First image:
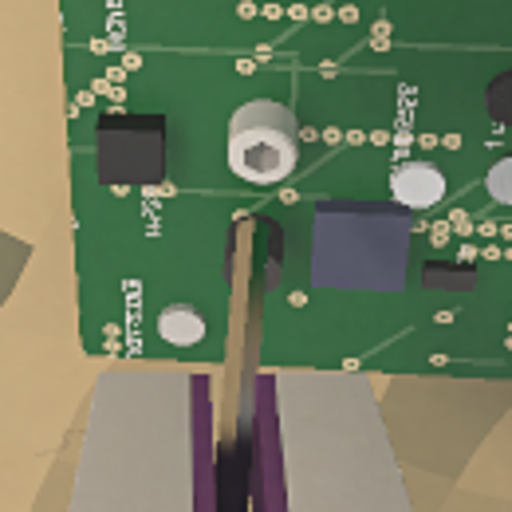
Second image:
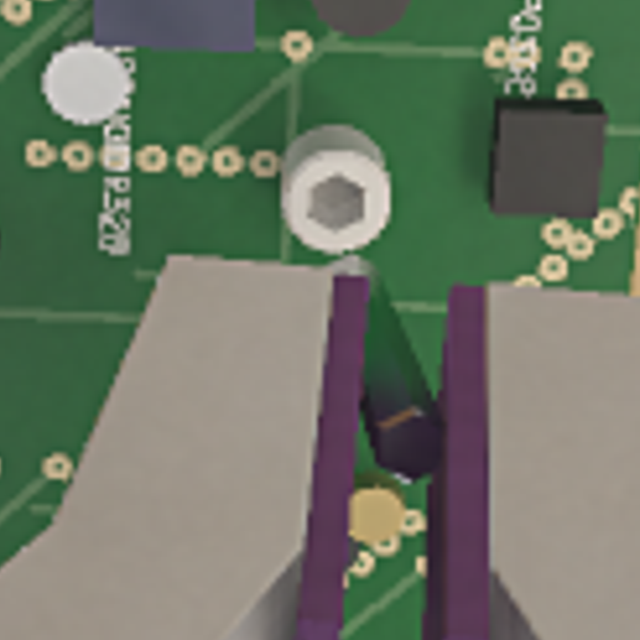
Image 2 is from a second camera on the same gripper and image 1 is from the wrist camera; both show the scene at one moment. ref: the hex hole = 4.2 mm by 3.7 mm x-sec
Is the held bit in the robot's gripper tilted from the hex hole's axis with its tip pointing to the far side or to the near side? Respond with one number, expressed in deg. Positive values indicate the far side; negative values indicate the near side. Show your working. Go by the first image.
Tip at [253, 227]
30 mm back along its center line: [230, 497]
If it were straight, that would be at [235, 457]
The difference has a component of 44.9 px to the far side
At about 7.84 px/mm, that's 44.9 / 7.84 = 5.7 mm
Its tail end leans asin(5.7 / 30) = 11° that way, so its tip points to the near side
So: -11
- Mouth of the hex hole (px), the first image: [261, 158]
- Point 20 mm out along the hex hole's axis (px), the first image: [252, 287]
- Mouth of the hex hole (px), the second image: [336, 203]
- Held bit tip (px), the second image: [350, 280]
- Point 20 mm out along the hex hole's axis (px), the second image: [354, 332]
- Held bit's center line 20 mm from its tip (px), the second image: [382, 366]
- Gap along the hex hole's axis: 11.7 mm
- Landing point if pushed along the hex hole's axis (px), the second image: [340, 209]
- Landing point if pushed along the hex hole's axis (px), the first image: [259, 155]
